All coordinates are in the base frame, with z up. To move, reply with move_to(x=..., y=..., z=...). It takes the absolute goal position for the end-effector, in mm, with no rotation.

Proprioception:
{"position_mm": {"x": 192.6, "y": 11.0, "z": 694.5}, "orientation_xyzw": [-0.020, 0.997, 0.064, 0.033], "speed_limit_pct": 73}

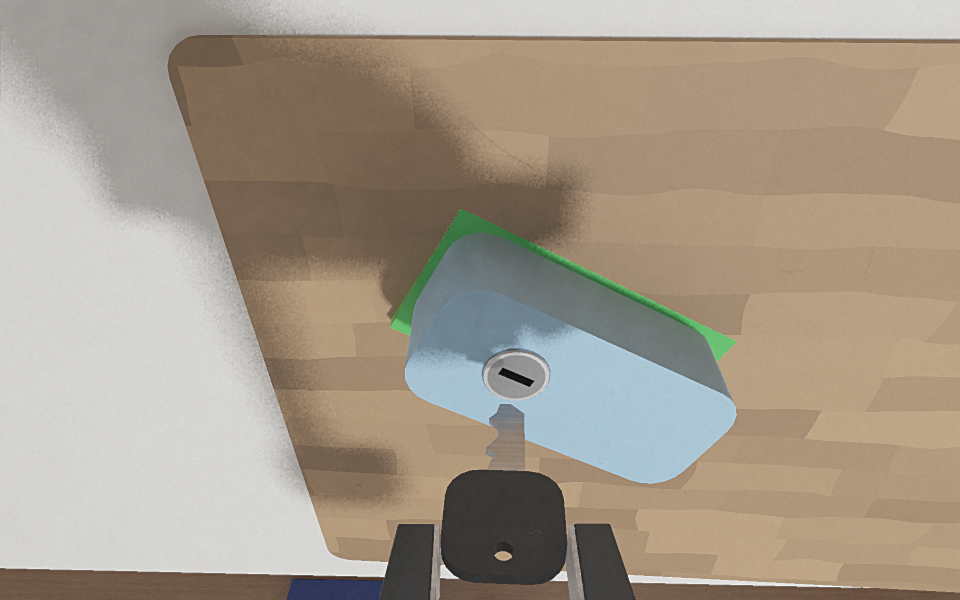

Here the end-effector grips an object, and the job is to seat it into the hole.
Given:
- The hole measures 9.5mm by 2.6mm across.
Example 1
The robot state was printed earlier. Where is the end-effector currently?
{"x": 192.6, "y": 11.0, "z": 694.5}
